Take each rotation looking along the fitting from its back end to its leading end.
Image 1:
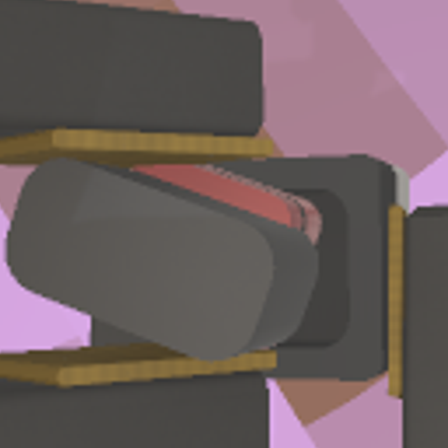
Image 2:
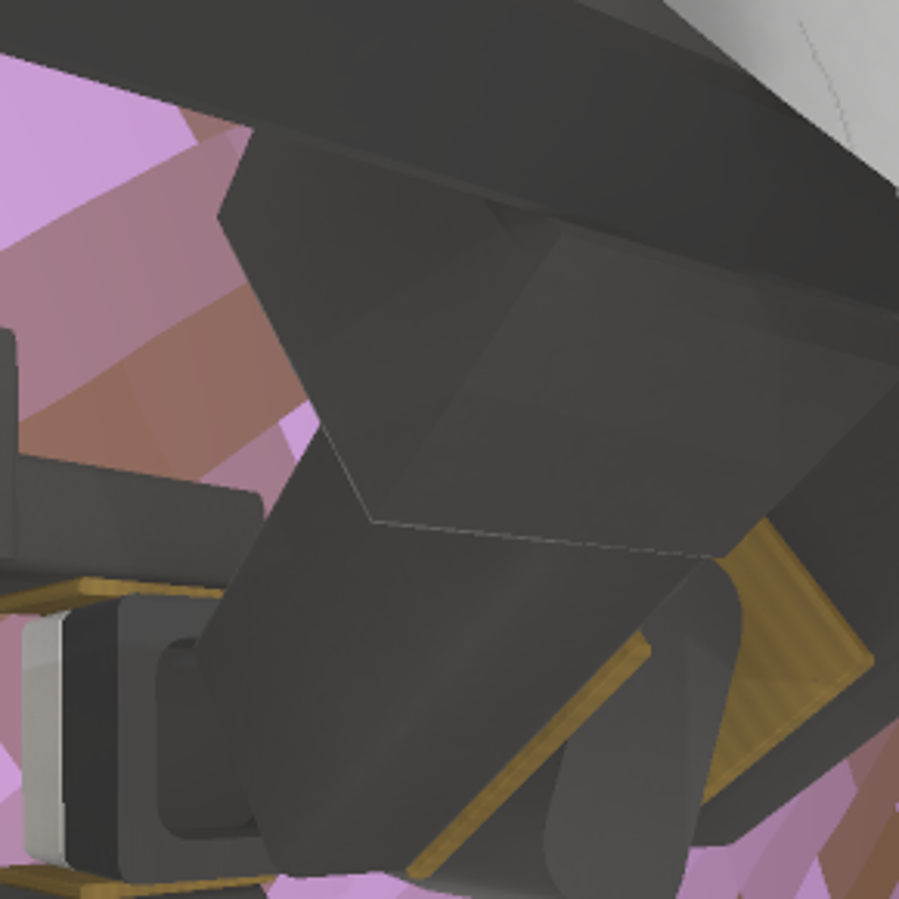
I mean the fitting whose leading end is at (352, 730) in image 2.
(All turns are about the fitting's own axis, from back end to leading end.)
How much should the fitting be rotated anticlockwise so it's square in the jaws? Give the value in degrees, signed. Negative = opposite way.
21
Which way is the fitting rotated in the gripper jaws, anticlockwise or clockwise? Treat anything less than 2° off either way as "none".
Clockwise
